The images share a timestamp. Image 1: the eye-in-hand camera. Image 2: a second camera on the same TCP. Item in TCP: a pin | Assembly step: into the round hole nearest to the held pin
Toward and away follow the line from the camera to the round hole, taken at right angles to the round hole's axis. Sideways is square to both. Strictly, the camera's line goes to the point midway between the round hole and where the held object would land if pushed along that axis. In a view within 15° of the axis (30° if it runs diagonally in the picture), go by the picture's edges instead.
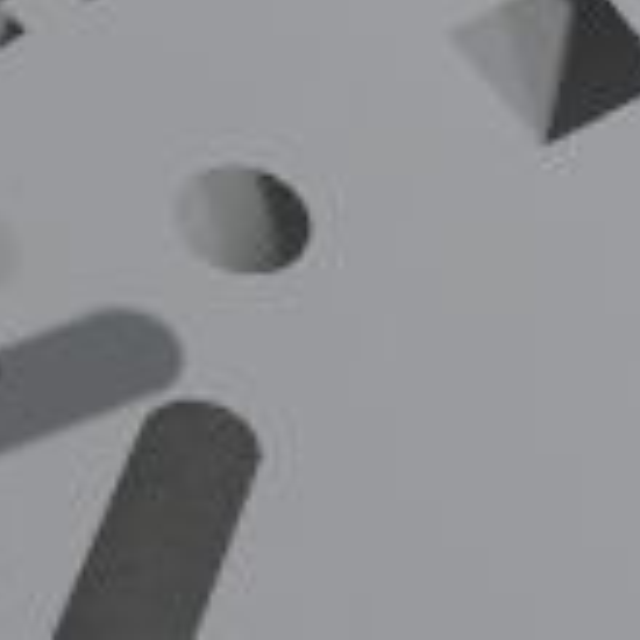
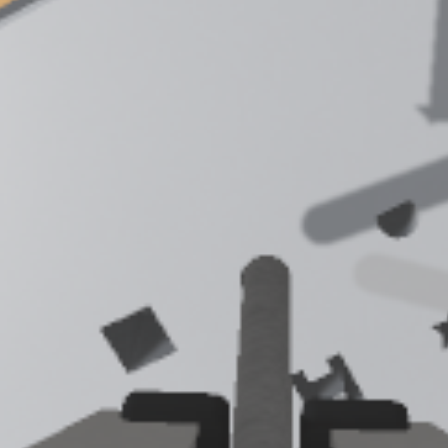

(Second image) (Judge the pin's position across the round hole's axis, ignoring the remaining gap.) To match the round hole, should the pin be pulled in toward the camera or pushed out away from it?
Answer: Pushed out
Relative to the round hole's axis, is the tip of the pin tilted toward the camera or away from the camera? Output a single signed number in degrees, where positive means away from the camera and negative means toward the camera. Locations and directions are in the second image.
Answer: -0.9
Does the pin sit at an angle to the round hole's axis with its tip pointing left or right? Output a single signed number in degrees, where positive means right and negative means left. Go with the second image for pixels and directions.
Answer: -0.5
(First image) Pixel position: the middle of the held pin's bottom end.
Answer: (199, 447)
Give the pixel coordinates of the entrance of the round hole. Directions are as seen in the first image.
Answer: (242, 220)
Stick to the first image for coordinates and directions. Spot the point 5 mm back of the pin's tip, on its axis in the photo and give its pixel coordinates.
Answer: (151, 568)
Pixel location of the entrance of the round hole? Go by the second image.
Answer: (265, 280)
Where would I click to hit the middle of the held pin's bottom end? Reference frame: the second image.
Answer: (266, 276)
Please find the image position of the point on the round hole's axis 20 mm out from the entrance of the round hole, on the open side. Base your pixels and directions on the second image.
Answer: (260, 388)
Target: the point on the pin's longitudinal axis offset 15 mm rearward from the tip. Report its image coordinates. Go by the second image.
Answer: (264, 361)
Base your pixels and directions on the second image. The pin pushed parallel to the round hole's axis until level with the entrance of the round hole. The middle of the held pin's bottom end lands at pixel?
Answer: (268, 246)
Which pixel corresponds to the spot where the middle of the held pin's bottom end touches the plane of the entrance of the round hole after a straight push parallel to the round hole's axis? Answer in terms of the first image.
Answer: (255, 299)
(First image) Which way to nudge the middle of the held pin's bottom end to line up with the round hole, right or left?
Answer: left
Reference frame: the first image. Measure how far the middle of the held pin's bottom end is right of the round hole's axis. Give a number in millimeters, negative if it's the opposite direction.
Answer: 1.4
